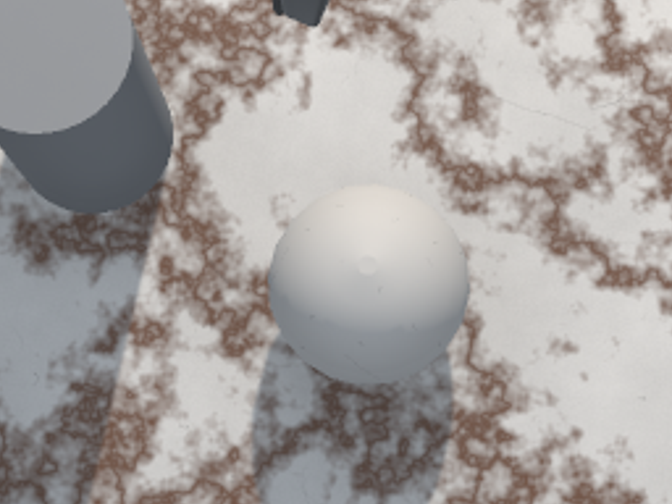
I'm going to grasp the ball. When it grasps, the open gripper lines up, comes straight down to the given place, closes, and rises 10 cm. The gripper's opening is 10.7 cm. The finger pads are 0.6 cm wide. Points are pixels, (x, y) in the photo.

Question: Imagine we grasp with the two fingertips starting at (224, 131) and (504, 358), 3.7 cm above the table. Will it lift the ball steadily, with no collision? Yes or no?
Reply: Yes
